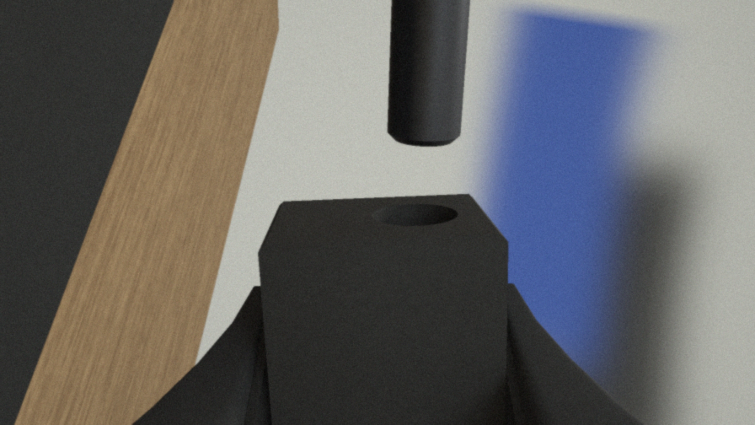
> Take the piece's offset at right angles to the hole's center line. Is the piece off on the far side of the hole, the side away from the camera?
No
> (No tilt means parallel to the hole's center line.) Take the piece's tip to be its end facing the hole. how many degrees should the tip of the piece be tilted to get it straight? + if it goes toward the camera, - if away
+5°
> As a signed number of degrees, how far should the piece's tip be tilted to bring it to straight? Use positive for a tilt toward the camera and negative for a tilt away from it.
+5°
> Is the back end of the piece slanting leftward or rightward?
It slants rightward.
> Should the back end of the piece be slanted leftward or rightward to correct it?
It should be slanted leftward.
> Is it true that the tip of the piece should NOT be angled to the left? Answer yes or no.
yes
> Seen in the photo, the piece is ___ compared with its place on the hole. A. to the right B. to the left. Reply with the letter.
A
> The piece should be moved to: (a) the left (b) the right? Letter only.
a
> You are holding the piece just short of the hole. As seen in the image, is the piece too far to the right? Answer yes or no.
Yes
